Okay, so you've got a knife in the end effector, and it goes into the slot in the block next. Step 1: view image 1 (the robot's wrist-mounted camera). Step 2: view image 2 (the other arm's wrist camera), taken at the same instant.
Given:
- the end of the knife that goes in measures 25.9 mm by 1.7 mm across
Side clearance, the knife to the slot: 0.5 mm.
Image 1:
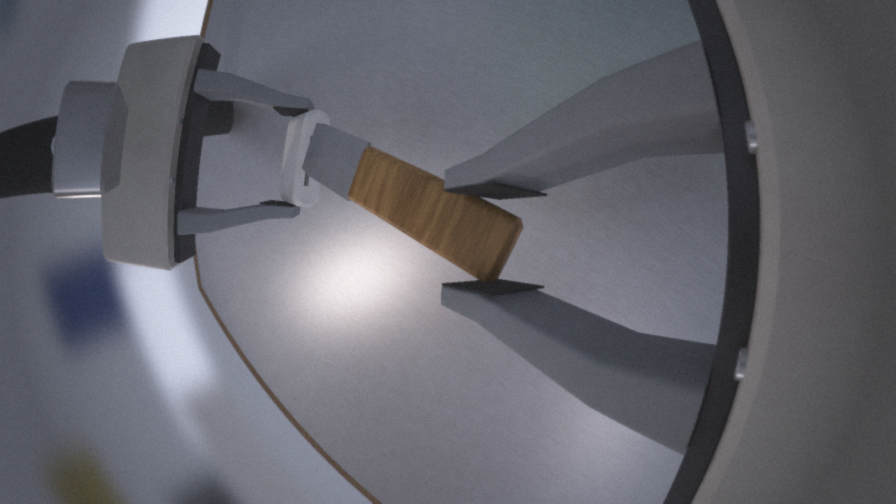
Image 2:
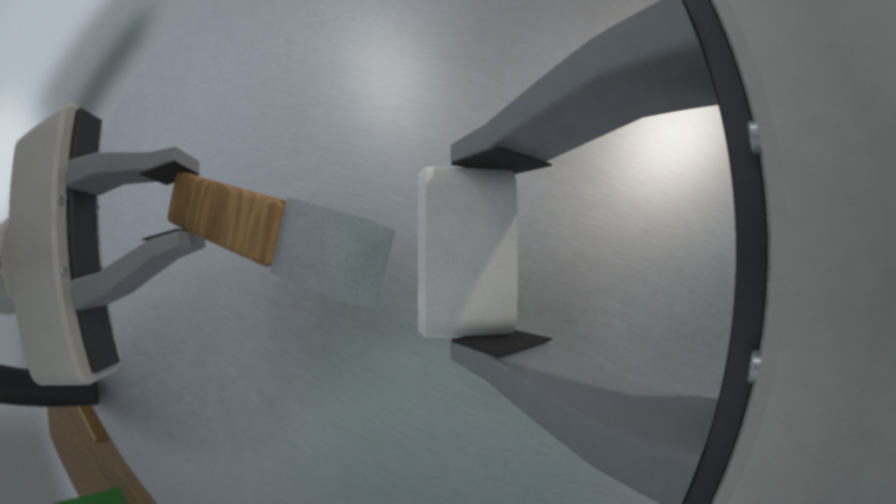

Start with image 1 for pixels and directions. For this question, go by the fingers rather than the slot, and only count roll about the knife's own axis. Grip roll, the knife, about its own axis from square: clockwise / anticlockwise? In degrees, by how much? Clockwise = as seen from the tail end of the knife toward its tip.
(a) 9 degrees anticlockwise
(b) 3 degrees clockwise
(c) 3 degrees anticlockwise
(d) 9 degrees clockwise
c
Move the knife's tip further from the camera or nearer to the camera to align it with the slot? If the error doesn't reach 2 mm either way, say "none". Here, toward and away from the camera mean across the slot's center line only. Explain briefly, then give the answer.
Image 1: tip at (309, 145), slot at (309, 160)
Image 2: tip at (384, 270), slot at (418, 246)
Let g be the gap along the axis, d the offset away from image 1's camera, and s the offset downward in image 1
s ≈ -7.6 mm
In image 1 it looks -0.2 mm out along the axis: 0.36 g + 0.93 d + 0.06 s = -0.2
In image 2 it looks 9.7 mm out along the axis: 1.0 g + 0.01 d = 9.7
Solving: g = 9.7 mm, d = -3.5 mm
=> Further
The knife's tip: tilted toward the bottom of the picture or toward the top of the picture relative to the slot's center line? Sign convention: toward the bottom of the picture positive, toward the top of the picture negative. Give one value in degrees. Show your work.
Tip at (309, 145)
50 mm back along its center line: (375, 180)
If it were straight, that would be at (359, 140)
The difference has a component of 41.4 px toward the bottom of the picture
At about 2.63 px/mm, that's 41.4 / 2.63 = 15.7 mm
Its tail end leans asin(15.7 / 50) = 18° that way, so its tip points toward the top of the picture
=> -18
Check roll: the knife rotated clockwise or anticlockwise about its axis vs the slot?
Clockwise
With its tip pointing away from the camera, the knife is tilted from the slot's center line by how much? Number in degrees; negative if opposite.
-11
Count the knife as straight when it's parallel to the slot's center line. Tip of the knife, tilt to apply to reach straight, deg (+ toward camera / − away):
-11°
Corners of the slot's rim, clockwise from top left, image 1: (310, 135), (315, 135), (308, 186), (303, 185)
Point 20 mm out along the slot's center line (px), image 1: (324, 160)
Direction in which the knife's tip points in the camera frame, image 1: [-0.79, -0.48, 0.39]
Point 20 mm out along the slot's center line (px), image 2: (353, 246)
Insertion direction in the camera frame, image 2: [0.99, 0.00, 0.10]
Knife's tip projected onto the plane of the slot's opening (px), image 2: (418, 270)
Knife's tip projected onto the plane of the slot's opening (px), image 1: (302, 146)
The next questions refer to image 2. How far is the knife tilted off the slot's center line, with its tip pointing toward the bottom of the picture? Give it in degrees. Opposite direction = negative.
16
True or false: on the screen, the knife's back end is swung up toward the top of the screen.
True
